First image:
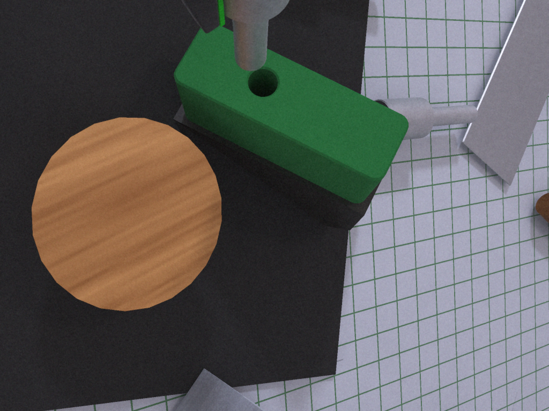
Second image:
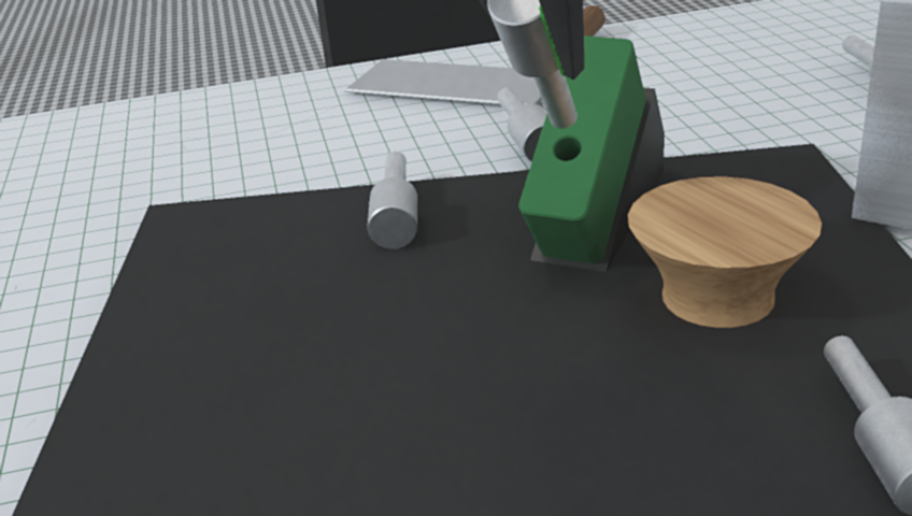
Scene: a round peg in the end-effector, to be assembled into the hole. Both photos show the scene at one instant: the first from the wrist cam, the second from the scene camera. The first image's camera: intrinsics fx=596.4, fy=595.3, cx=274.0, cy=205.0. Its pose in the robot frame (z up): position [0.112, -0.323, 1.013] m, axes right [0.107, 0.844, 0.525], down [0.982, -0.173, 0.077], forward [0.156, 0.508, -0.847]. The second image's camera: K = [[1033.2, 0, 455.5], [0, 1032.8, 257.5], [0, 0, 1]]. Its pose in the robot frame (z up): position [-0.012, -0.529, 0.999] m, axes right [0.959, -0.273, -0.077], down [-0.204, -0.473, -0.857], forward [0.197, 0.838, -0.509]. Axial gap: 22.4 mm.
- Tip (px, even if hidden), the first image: [250, 58]
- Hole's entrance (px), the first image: [262, 82]
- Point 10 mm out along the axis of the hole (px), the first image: [263, 68]
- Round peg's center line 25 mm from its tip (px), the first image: [250, 10]
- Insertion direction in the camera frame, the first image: [-0.04, 0.21, 0.98]
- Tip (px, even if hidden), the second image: [564, 118]
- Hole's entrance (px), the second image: [567, 148]
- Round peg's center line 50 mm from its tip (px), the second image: [529, 21]
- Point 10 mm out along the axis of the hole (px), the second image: [561, 132]
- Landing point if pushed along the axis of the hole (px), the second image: [577, 155]
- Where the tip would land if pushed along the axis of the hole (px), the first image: [250, 89]
